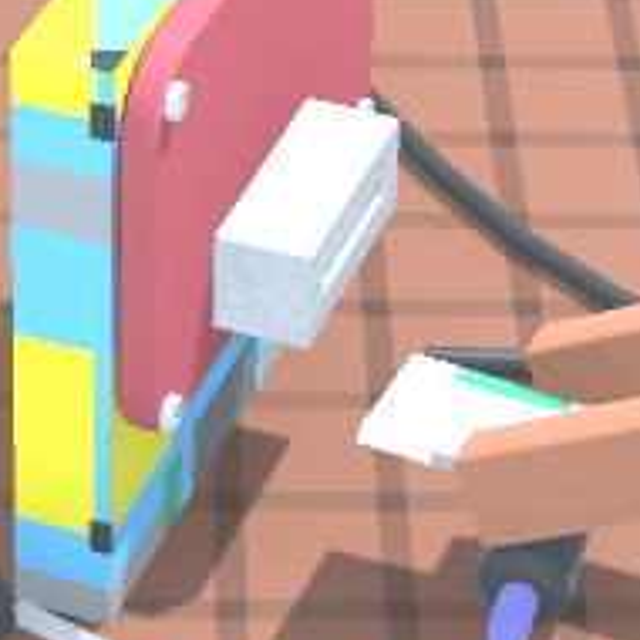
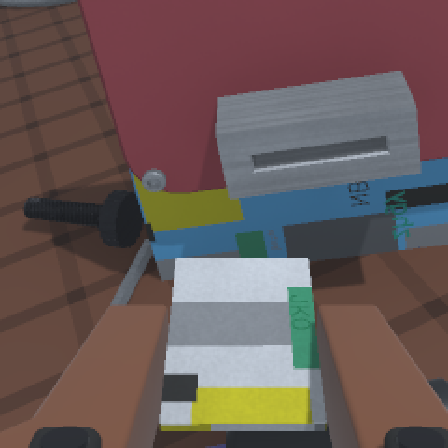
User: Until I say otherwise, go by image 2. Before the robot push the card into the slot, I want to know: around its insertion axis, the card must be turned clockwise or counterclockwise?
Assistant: Counterclockwise

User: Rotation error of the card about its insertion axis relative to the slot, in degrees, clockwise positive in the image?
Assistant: +9.6

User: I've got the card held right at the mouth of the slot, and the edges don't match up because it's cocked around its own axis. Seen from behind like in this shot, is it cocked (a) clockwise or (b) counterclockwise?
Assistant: a

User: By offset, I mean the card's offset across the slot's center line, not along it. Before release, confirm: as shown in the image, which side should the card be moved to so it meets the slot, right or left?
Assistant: Right

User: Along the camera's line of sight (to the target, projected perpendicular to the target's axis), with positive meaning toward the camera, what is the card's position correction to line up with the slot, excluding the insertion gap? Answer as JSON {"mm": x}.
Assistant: {"mm": 14.7}

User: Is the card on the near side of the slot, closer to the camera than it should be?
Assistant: No

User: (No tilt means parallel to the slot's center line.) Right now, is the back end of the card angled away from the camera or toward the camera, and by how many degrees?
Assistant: Away from the camera, 3.8 degrees

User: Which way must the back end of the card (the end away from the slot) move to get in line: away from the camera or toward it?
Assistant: Toward it

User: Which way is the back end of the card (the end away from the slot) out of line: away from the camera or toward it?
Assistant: Away from the camera
